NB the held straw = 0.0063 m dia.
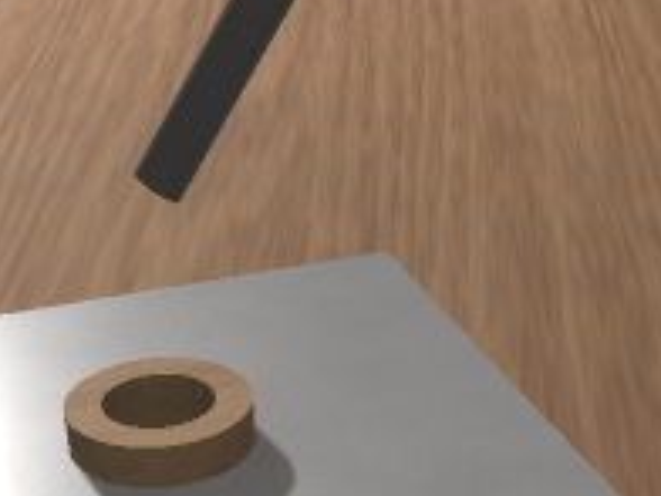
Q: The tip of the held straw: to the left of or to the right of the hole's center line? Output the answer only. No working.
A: Right
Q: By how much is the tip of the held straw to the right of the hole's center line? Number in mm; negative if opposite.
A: 3
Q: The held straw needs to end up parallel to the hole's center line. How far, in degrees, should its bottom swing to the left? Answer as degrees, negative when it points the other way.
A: -35
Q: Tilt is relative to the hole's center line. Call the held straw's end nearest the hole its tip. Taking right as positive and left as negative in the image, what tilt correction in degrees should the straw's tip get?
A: 35°
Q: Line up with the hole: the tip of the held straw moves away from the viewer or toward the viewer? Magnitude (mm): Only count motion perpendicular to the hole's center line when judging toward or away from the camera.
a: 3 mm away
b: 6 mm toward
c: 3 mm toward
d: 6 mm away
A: a
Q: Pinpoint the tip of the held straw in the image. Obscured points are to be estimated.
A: (157, 186)
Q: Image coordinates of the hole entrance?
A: (158, 400)
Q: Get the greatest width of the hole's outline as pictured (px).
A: 115
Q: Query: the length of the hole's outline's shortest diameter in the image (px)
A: 54
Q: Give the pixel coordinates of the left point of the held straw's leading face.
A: (133, 172)
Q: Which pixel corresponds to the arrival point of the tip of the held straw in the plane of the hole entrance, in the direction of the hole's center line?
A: (179, 410)
